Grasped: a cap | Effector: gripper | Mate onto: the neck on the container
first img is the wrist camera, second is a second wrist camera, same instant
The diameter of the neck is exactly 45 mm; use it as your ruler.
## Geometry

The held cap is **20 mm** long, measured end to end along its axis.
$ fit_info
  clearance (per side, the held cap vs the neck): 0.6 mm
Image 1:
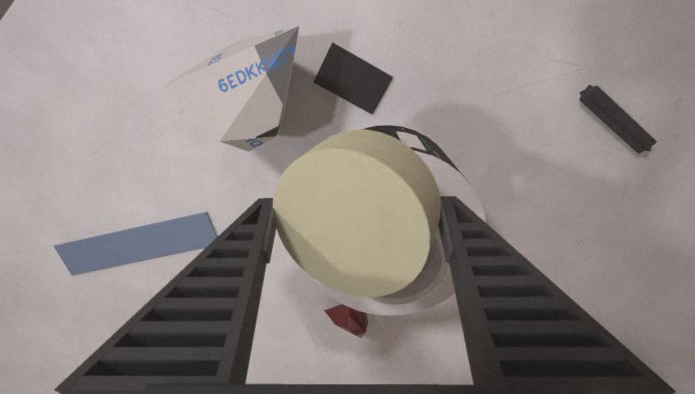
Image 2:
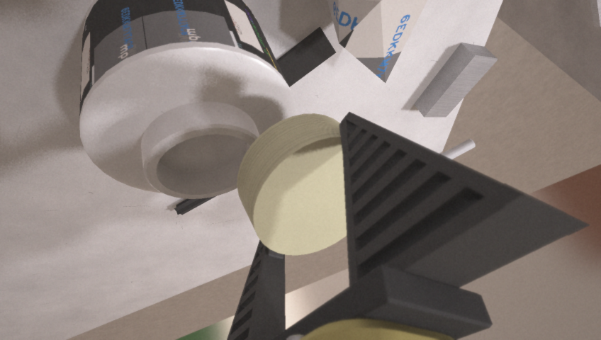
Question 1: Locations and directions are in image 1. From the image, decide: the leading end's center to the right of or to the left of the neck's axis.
left
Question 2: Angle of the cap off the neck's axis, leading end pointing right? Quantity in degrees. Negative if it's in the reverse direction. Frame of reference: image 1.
21
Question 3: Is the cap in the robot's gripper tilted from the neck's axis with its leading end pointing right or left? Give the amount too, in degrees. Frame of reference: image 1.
21° right
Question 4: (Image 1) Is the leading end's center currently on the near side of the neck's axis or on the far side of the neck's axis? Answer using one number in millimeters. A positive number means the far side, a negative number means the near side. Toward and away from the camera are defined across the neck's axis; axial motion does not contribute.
-32.5
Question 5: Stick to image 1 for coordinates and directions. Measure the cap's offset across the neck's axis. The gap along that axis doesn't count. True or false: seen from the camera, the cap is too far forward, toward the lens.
True
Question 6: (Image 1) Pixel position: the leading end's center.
(366, 201)
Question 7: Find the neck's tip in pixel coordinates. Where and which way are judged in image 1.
(396, 260)
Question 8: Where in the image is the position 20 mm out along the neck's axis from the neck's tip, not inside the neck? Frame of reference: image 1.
(402, 291)
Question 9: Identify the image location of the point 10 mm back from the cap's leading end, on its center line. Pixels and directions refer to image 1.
(356, 214)
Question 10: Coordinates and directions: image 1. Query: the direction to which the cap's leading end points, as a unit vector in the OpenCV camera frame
[0.37, -0.43, 0.82]
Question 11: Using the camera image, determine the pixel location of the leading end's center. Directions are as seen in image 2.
(299, 172)
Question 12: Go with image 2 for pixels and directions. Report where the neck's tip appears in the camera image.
(208, 167)
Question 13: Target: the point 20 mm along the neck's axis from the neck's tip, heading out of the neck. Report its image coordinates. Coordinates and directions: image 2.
(219, 212)
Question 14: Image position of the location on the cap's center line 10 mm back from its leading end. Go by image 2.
(310, 186)
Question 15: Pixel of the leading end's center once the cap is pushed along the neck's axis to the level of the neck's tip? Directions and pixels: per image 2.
(290, 152)
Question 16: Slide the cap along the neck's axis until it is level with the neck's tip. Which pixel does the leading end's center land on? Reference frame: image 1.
(365, 189)
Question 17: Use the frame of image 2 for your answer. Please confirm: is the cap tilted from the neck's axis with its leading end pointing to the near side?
no
